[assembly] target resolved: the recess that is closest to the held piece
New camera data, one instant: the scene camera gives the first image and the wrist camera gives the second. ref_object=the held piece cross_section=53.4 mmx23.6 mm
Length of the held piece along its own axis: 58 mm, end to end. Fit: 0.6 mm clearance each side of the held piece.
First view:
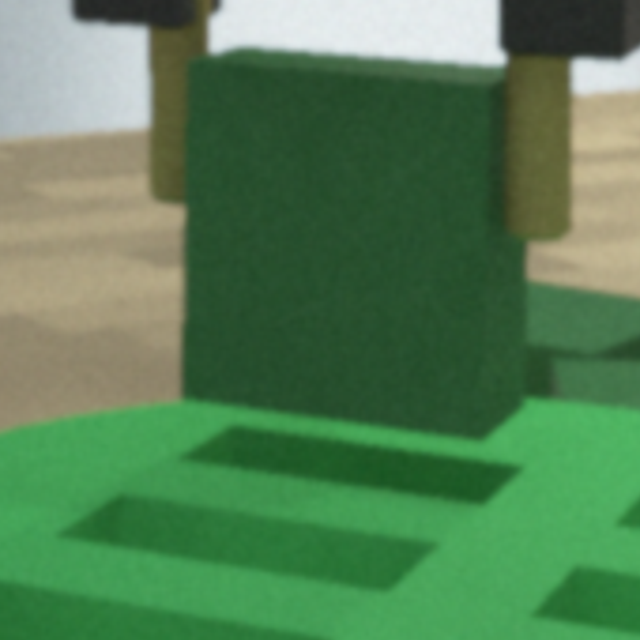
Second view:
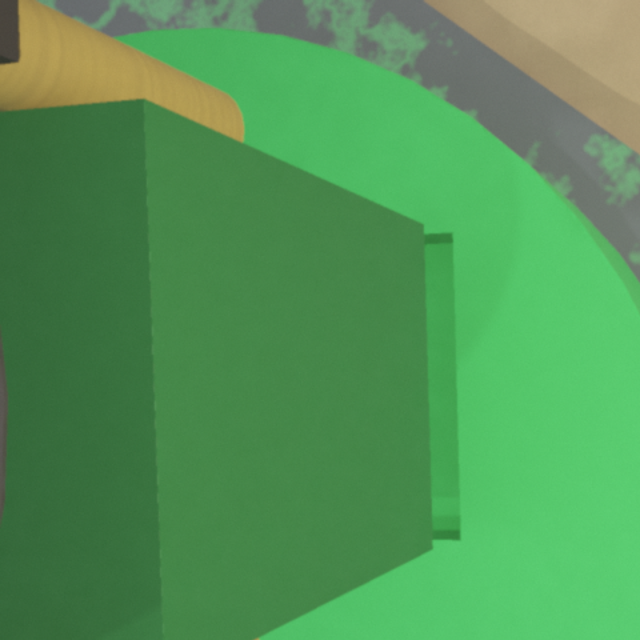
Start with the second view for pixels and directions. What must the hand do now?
It's lined up and straight, so guide it straight in.
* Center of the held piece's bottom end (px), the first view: (352, 403)
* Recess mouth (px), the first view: (351, 462)
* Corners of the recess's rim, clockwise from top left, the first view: (175, 459), (232, 424), (527, 466), (483, 506)
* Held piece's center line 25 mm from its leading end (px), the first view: (355, 256)
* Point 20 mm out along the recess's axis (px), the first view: (353, 345)
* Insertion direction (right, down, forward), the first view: [-0.02, 1.00, 0.02]
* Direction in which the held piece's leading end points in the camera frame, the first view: [-0.02, 1.00, 0.02]
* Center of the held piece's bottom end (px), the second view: (361, 389)
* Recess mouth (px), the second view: (391, 388)
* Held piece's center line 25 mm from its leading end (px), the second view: (266, 391)
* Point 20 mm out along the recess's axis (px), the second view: (329, 389)
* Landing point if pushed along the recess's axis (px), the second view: (391, 388)
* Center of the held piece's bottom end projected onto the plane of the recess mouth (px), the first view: (351, 463)
